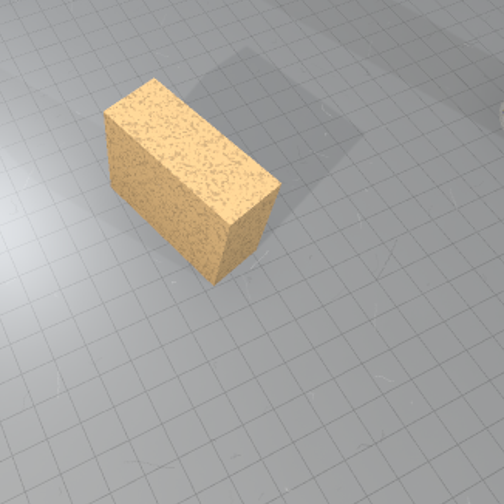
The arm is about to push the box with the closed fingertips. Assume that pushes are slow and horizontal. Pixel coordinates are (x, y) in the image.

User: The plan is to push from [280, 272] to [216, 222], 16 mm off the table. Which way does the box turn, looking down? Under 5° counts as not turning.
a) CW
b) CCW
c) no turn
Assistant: c
